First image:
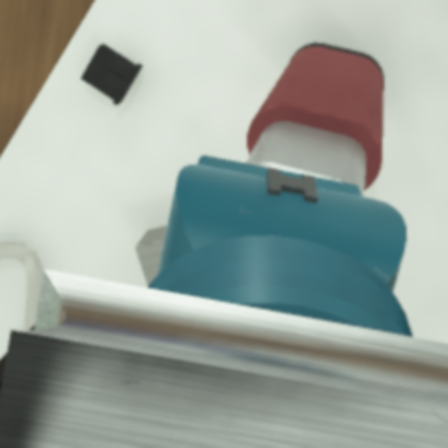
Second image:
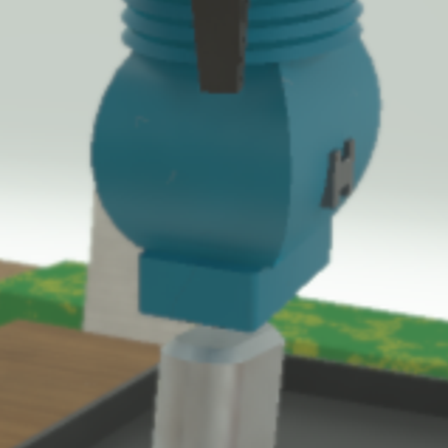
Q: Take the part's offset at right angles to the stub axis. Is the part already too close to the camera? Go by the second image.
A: No
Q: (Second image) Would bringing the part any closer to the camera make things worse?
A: No
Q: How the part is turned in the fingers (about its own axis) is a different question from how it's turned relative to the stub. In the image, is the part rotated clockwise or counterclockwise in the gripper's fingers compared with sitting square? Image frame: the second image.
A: clockwise
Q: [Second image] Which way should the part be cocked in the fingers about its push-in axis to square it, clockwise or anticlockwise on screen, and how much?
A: anticlockwise, 14°
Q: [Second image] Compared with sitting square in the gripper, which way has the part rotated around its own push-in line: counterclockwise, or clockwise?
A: It has rotated clockwise, by 14 degrees.
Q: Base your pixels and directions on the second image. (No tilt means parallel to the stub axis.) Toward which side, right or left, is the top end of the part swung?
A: left
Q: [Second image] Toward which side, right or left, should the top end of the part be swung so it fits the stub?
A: right
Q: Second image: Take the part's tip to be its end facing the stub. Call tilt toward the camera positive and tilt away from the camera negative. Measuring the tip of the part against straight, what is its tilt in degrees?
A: -10°
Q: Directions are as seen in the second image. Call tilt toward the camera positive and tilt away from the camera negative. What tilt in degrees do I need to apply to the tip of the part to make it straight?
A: +10°
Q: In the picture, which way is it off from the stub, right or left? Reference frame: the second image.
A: right
